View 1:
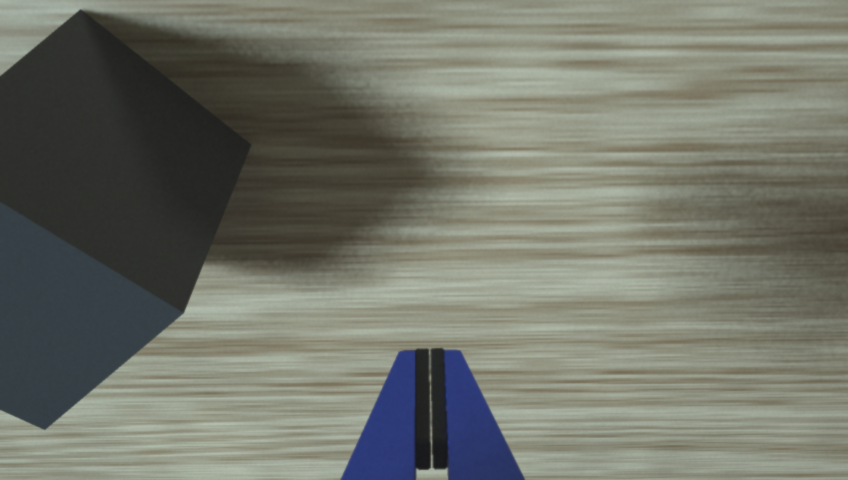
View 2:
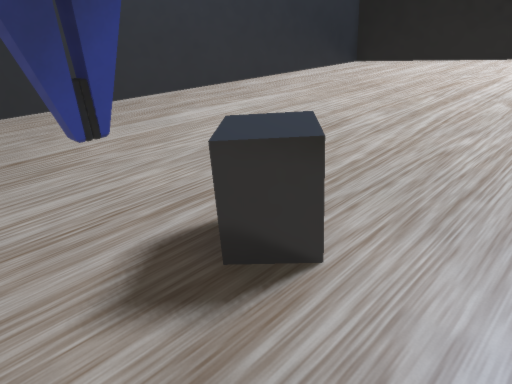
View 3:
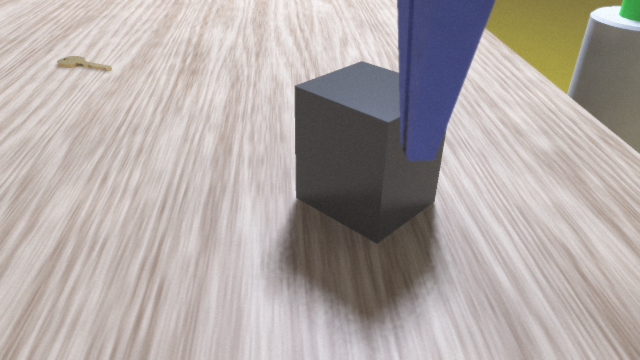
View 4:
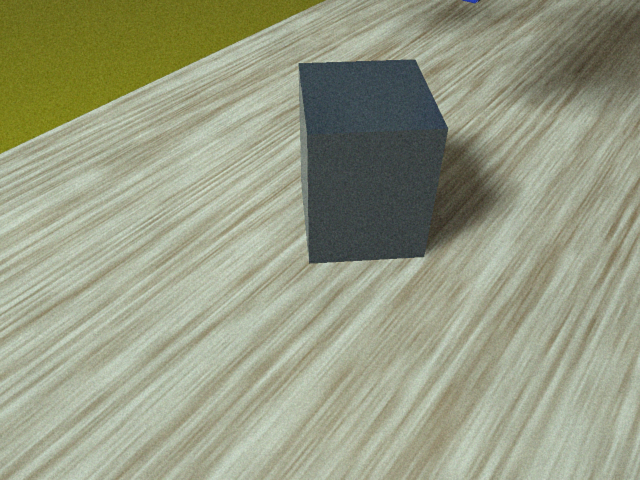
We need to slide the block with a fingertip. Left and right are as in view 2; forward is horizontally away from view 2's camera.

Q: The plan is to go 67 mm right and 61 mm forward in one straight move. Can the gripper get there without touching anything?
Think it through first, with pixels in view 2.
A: Path of the gripper's tip: [89, 138] to [284, 96]
Height above the table: 72 mm to 72 mm
Nothing is in the way.
Answer: Yes
